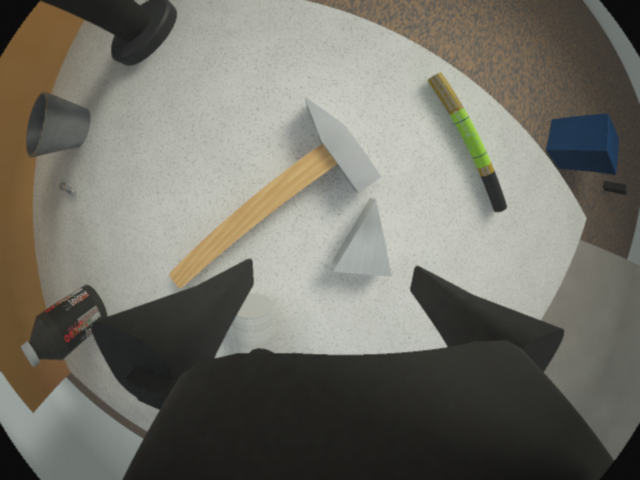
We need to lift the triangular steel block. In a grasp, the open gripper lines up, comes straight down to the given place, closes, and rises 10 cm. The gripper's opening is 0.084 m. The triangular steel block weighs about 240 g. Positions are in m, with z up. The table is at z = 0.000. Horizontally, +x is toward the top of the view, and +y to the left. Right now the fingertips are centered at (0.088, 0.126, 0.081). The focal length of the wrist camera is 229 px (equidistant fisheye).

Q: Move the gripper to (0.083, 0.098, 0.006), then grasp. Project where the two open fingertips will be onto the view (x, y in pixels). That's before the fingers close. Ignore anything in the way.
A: (313, 241) and (410, 246)

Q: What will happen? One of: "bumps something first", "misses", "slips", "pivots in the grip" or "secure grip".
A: secure grip

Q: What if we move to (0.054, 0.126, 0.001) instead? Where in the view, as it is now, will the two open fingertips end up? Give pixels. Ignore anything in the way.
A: (281, 271) and (374, 275)

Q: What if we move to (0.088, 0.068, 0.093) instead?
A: (372, 282) and (502, 280)

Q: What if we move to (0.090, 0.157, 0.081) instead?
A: (202, 266) and (358, 276)

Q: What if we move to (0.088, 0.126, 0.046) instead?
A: (267, 251) and (393, 256)
